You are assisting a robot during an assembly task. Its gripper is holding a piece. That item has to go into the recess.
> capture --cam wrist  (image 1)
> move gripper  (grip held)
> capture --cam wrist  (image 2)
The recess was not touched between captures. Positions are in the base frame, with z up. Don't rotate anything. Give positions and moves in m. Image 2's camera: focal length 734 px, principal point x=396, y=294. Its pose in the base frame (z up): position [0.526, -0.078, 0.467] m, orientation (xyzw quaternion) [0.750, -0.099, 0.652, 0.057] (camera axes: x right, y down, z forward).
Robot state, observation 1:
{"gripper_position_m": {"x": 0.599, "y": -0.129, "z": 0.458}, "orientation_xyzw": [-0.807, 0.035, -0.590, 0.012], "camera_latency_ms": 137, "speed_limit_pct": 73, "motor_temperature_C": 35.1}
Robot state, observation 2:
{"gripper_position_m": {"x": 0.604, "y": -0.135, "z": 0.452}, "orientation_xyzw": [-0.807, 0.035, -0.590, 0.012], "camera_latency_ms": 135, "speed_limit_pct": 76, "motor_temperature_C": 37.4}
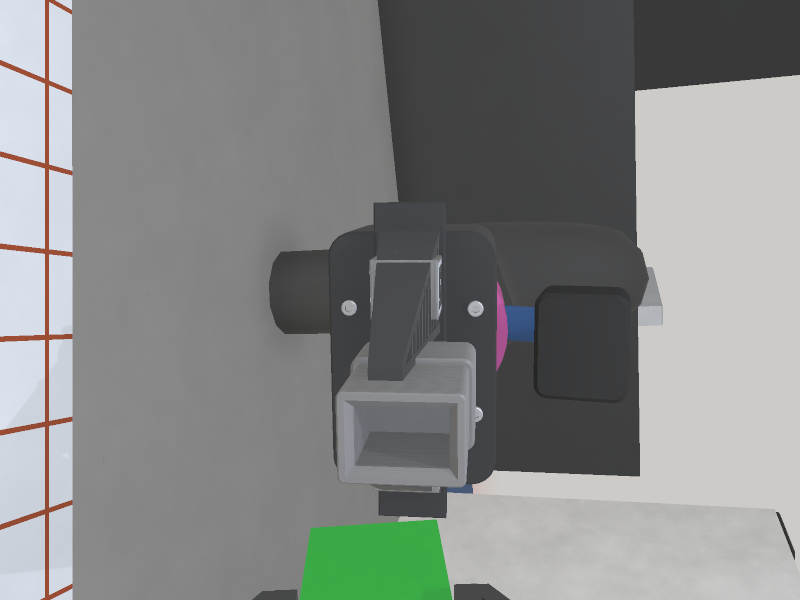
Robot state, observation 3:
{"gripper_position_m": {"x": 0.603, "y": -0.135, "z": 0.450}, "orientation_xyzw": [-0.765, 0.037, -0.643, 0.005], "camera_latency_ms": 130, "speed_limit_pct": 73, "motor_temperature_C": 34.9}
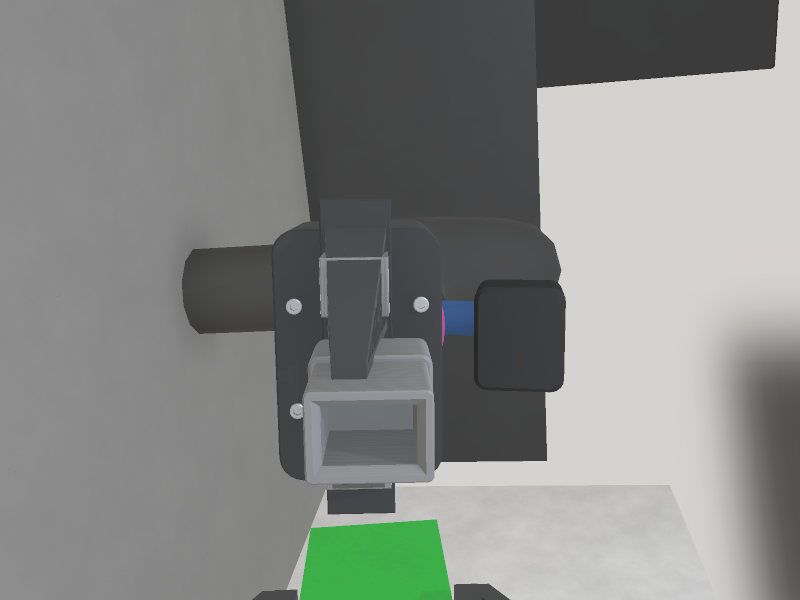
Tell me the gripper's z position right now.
0.450 m
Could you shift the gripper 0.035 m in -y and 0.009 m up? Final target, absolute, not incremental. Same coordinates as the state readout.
{"x": 0.603, "y": -0.170, "z": 0.459}
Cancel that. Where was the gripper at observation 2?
{"x": 0.604, "y": -0.135, "z": 0.452}
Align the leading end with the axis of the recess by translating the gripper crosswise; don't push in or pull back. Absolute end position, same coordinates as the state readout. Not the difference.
{"x": 0.603, "y": -0.135, "z": 0.448}
